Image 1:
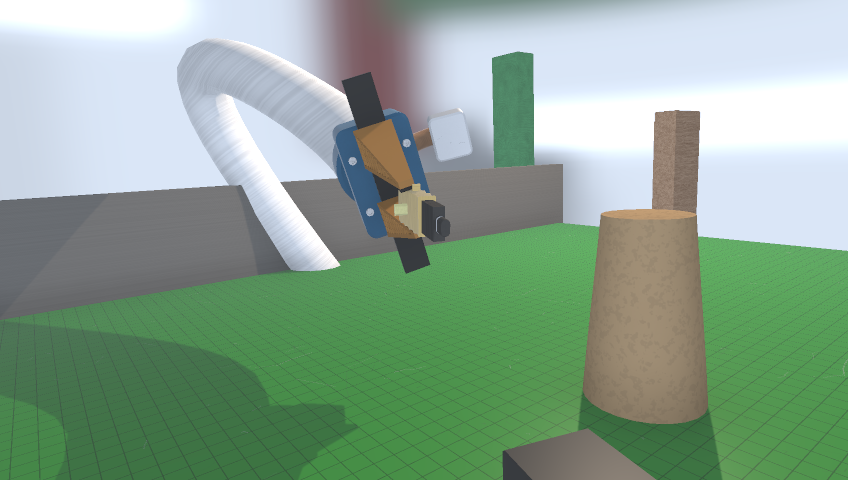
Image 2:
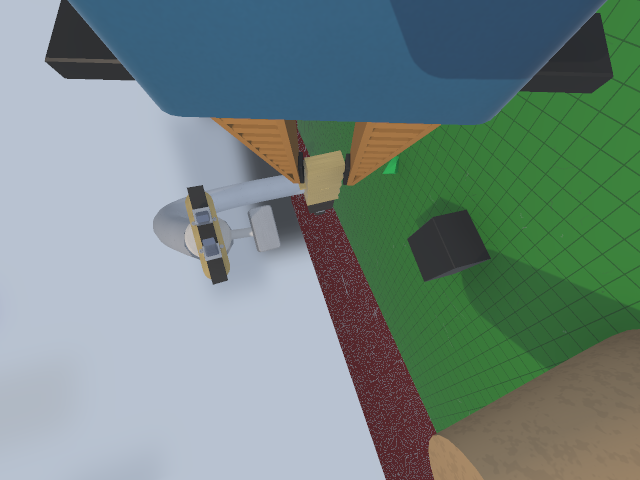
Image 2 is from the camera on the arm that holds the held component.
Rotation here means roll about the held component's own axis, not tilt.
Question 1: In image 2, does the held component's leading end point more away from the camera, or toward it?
away

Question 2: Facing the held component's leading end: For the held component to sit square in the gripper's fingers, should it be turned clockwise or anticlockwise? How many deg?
anticlockwise, 17°

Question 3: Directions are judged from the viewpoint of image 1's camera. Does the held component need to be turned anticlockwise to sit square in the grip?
yes

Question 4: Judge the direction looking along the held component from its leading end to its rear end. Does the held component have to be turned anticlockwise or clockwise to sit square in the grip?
anticlockwise
